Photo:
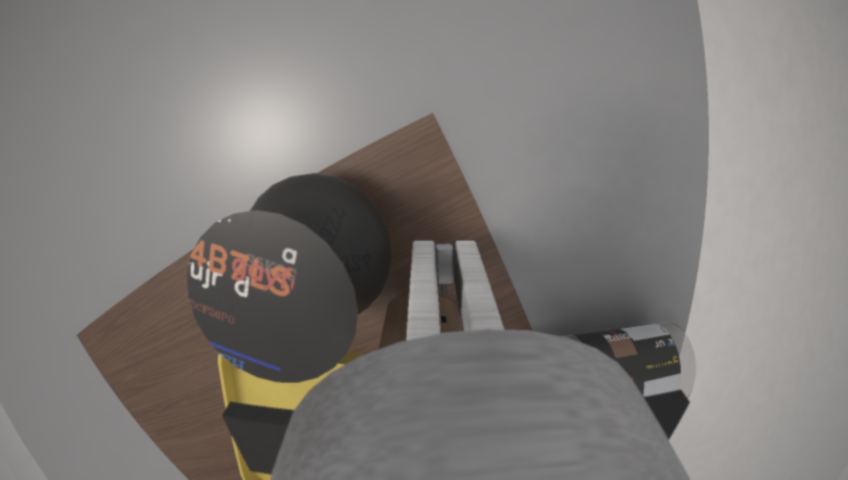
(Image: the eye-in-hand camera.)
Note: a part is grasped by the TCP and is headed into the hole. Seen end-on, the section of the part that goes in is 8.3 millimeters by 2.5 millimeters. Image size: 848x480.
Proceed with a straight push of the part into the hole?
Yes. It's lined up and straight, so slide it straight in.
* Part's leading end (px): (444, 293)
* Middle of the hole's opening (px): (443, 319)
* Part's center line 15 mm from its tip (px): (444, 264)
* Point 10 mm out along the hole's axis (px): (443, 301)
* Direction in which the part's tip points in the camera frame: [0.01, 0.97, 0.26]
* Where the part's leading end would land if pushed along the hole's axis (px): (443, 319)
